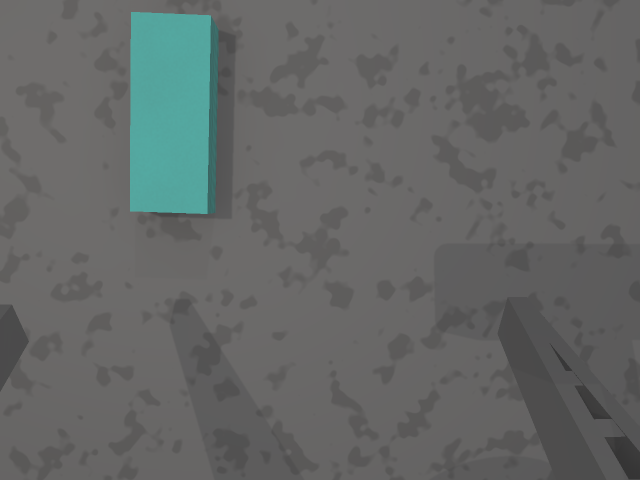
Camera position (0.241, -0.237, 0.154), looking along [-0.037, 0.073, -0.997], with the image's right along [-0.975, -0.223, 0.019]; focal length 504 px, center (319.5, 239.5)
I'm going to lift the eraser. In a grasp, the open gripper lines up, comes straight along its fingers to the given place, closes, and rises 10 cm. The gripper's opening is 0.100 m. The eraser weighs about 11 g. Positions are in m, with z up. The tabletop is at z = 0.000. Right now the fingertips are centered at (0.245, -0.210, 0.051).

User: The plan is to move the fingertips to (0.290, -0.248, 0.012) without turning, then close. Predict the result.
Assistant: It's held firmly, and lifts cleanly.

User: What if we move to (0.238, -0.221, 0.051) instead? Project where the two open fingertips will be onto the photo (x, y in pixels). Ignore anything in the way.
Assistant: (62, 279) and (545, 272)

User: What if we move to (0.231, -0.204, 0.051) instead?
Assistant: (81, 368) and (557, 360)

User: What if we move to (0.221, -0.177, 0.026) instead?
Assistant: (142, 442) and (519, 434)

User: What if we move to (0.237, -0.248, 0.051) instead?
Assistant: (93, 154) and (585, 150)

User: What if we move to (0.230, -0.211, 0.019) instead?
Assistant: (142, 304) and (509, 298)

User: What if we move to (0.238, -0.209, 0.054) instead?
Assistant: (42, 340) and (536, 332)
